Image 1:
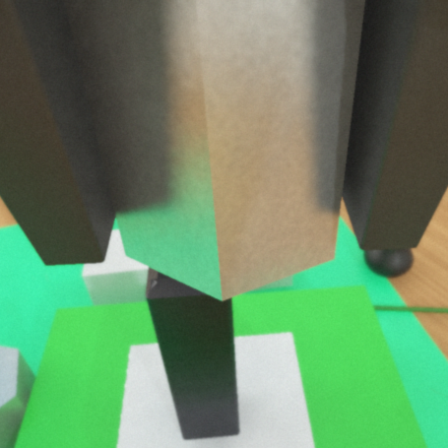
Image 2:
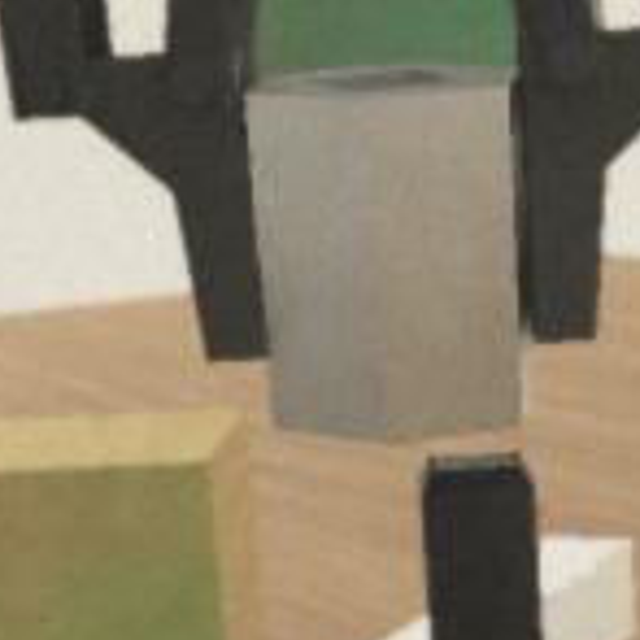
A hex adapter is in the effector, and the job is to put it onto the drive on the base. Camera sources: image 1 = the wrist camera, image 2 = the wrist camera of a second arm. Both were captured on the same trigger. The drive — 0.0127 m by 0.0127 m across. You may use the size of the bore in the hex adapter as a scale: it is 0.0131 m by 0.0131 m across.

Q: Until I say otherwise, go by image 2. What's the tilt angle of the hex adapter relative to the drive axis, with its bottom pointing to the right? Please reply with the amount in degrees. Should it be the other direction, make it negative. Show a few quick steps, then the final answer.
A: Bottom at (406, 409)
30 mm back along its center line: (388, 130)
If it were straight, that would be at (387, 127)
The difference has a component of 1.8 px to the right
At about 9.44 px/mm, that's 1.8 / 9.44 = 0.2 mm
Its tail end leans asin(0.2 / 30) = 0° that way
Answer: 0
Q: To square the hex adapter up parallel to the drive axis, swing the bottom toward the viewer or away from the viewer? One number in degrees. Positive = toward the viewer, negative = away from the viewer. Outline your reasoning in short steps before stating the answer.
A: If it were straight, the hex adapter would be seen about 81° from end-on
It's seen about 76° from end-on
Its tail end leans 81 - 76 = 5° toward the viewer, so its bottom points away from the viewer
Answer: +5
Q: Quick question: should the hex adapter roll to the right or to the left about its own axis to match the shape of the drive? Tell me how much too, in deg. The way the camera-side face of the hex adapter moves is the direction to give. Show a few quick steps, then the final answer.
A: Across its bottom, its midline runs from (281, 428) to (526, 391)
Matched to the drive, that would run from (273, 416) to (538, 402)
So it's rolled about 22° to the right
Answer: 22 degrees left
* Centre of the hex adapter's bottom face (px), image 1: (233, 224)
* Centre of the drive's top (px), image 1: (187, 255)
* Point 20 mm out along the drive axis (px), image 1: (170, 138)
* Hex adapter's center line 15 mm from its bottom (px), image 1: (227, 125)
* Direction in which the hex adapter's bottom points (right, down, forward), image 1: [0.03, 0.80, 0.60]
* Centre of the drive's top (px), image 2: (474, 461)
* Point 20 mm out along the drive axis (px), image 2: (464, 278)
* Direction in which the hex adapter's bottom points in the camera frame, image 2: [0.04, 0.91, 0.40]
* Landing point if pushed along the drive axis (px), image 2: (410, 464)
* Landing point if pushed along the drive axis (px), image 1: (234, 254)
